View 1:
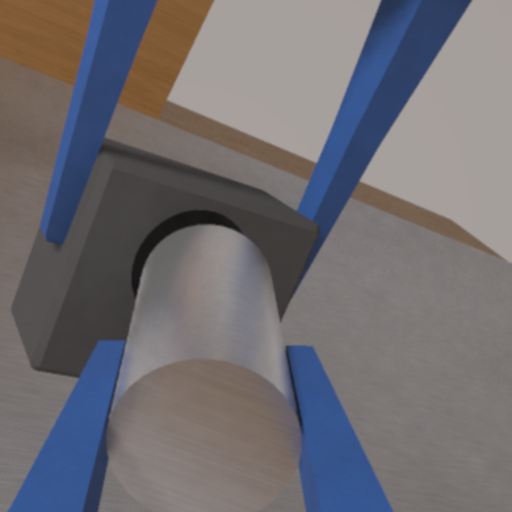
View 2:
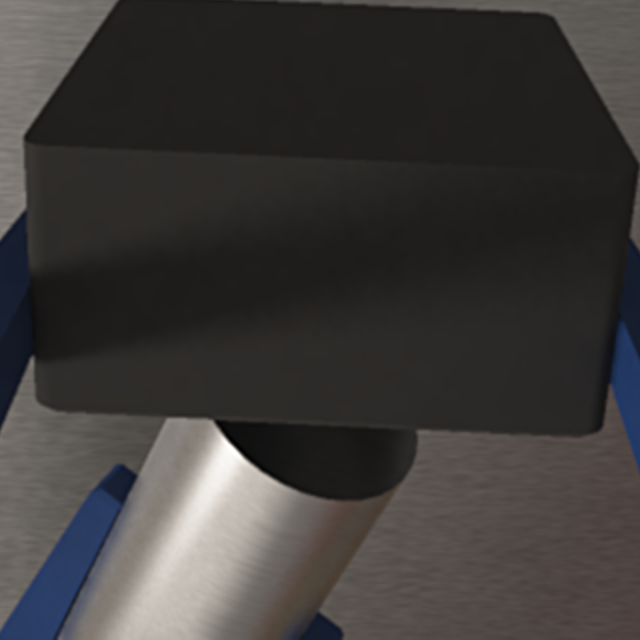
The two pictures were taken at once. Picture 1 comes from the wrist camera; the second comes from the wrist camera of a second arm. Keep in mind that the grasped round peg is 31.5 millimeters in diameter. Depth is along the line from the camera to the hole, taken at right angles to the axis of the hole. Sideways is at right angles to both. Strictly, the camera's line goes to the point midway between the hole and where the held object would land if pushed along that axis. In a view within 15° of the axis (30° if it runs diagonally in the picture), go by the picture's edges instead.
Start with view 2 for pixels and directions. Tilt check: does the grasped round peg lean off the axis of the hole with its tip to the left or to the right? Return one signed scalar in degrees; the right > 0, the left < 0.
21
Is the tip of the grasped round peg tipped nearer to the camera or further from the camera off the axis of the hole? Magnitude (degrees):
Nearer, 8°
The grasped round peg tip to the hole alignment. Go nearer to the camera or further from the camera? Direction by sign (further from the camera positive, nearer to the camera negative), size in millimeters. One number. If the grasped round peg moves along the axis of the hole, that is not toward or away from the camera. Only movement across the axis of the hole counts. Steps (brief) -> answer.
View 2: tip at (310, 398), hole at (315, 331)
View 1: tip at (206, 286), hole at (192, 270)
Let g be the gap along the axis, d the offset away from view 2's camera, and s the offset to the right in view 2
s ≈ -0.3 mm
In view 2 it looks 8.6 mm out along the axis: 0.84 g - 0.54 d = 8.6
In view 1 it looks -0.2 mm across the axis (right is positive): -0.89 d + 0.45 s = -0.2
Solving: g = 10.3 mm, d = 0.1 mm
=> -0.1
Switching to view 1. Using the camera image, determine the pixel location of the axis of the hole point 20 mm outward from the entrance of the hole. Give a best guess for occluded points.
(223, 302)
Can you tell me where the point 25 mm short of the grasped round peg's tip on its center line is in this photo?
(205, 334)
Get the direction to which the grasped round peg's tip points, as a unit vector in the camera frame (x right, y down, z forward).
[0.04, -0.34, 0.94]
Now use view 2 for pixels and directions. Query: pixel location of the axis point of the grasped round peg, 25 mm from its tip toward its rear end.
(241, 518)
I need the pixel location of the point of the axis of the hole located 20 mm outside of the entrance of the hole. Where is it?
(309, 460)
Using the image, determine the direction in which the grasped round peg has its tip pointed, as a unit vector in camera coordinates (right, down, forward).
[0.39, -0.82, -0.42]
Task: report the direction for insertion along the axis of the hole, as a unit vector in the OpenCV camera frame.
[0.04, -0.95, -0.31]
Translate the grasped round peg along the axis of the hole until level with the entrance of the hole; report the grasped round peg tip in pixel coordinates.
(313, 331)
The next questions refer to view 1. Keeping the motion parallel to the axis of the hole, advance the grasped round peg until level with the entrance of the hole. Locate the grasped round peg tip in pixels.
(191, 270)
